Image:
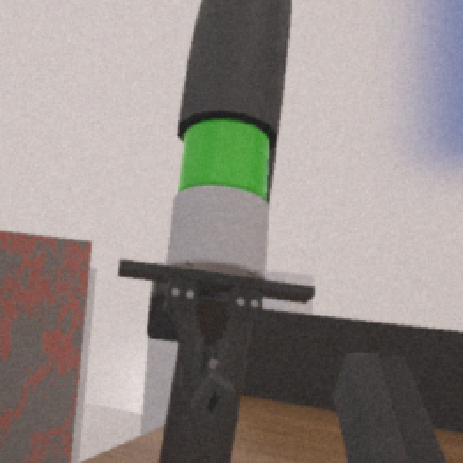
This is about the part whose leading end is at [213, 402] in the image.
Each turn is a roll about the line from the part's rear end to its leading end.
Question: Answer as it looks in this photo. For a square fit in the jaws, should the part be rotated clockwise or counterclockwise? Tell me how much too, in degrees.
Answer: Counterclockwise, 21.7 degrees
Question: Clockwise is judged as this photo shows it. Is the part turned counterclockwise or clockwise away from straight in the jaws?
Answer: Clockwise
